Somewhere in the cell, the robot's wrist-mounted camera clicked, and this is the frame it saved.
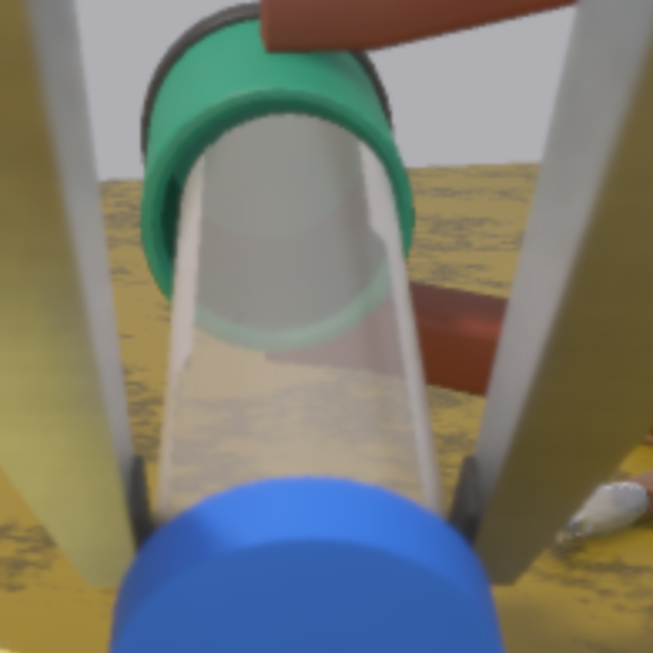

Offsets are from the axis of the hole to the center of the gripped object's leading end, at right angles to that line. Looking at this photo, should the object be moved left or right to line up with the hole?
It should be moved left.
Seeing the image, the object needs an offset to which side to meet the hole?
The left
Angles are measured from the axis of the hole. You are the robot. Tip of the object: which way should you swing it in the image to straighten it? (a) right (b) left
b
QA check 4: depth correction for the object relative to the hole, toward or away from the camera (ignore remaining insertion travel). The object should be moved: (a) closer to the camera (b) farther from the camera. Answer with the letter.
b
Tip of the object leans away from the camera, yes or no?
No
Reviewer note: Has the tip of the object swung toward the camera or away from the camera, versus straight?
The tip has swung 7° toward the camera.
